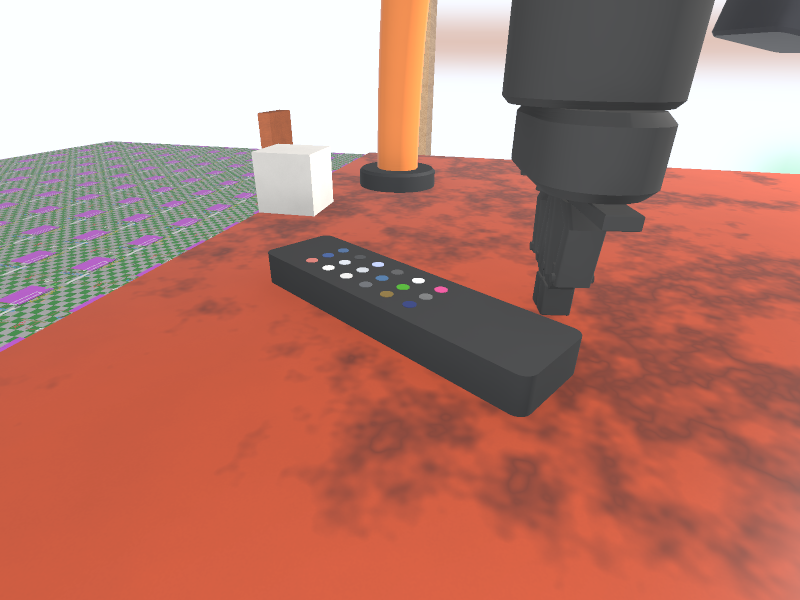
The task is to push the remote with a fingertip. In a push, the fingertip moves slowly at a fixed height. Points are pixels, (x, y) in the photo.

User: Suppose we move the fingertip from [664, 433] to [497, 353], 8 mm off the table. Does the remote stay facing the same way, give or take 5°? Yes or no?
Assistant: Yes
